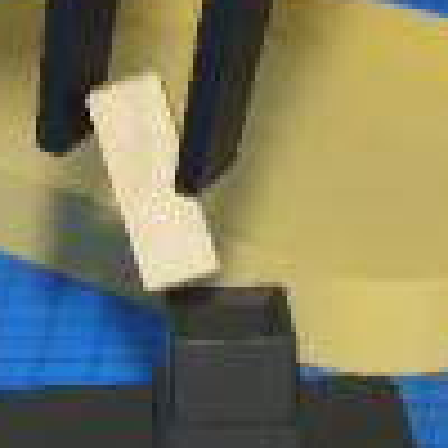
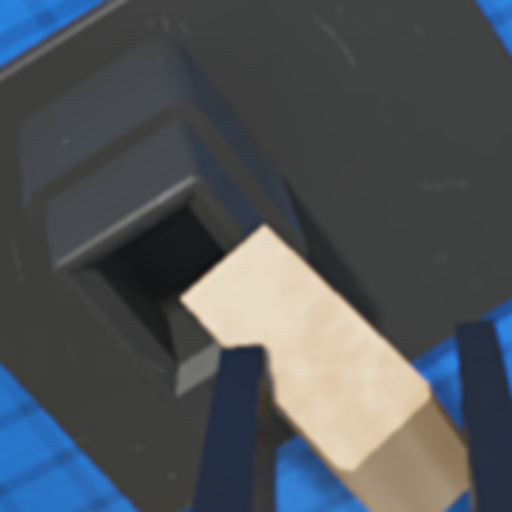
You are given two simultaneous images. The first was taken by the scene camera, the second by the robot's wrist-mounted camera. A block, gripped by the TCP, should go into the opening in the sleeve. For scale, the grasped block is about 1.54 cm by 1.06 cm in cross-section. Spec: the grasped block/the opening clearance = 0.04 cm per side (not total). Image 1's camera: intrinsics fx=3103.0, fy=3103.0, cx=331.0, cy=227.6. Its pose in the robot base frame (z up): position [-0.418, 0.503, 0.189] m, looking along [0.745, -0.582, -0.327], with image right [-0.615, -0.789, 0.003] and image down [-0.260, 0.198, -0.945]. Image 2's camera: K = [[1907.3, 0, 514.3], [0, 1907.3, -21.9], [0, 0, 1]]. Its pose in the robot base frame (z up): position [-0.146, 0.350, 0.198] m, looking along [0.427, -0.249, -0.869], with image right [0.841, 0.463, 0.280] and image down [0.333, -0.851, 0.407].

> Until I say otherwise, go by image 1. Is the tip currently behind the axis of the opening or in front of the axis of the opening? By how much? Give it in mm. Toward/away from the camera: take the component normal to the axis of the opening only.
1 mm behind
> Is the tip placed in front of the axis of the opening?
no
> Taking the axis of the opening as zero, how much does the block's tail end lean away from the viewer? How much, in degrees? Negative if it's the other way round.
14
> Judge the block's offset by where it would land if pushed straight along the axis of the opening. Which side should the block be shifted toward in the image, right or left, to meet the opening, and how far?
Right, 6 mm
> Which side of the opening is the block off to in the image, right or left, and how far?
Left, 6 mm
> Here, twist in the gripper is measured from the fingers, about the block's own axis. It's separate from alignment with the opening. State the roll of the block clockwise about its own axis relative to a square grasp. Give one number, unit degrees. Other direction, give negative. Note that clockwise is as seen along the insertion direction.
-21
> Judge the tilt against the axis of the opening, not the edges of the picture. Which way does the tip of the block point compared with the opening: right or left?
Right
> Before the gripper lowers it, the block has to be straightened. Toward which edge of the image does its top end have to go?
Right
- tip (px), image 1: (184, 277)
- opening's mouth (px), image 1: (229, 312)
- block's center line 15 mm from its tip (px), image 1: (153, 177)
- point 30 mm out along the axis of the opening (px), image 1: (227, 113)
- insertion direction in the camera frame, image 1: [0.00, 0.95, 0.33]
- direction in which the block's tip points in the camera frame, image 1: [0.29, 0.95, 0.10]
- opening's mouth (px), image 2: (185, 296)
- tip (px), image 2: (253, 300)
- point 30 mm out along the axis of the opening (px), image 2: (228, 482)
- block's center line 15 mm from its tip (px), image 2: (333, 383)
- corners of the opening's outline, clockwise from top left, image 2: (93, 274), (189, 212), (273, 317), (181, 376)
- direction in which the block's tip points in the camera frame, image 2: [-0.60, -0.41, 0.68]
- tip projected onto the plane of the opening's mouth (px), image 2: (245, 273)
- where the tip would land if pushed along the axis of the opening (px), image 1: (185, 309)
